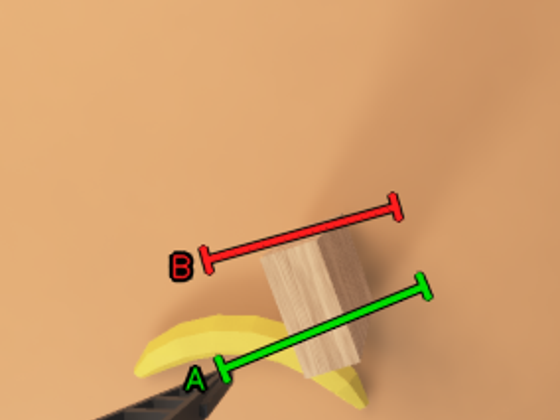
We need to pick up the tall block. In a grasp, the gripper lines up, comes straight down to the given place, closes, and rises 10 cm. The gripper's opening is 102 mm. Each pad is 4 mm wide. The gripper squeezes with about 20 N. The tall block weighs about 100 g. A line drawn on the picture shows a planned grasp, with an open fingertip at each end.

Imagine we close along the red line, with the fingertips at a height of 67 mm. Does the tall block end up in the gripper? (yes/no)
yes
